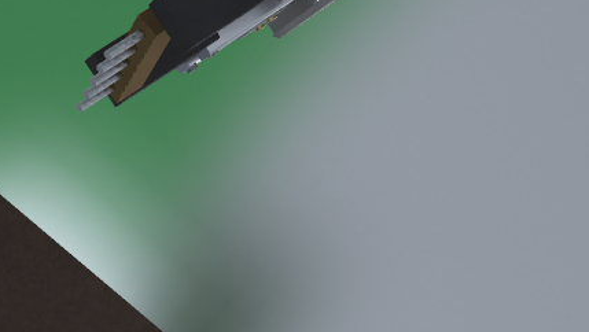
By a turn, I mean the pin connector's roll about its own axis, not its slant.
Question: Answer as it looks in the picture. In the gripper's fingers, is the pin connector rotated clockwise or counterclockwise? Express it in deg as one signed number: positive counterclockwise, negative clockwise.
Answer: +12.5
